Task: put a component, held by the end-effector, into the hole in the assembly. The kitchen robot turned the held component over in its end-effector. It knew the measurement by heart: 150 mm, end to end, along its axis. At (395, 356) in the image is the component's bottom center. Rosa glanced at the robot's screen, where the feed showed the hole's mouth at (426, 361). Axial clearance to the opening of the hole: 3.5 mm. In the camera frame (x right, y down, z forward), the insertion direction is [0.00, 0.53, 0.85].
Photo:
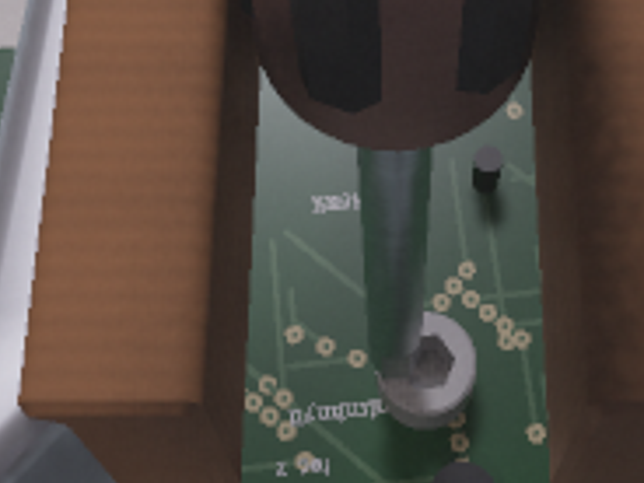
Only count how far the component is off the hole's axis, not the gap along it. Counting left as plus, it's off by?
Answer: 3.2 mm
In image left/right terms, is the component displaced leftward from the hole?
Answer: Yes
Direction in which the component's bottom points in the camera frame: [0.00, 0.53, 0.85]
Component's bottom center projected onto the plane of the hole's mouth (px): (395, 365)
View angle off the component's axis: 13°
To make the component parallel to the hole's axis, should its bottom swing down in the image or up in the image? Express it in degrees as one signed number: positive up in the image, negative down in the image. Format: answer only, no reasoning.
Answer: 0
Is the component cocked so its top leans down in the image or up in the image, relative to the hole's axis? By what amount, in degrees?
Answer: 0°
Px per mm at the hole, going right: 9.8
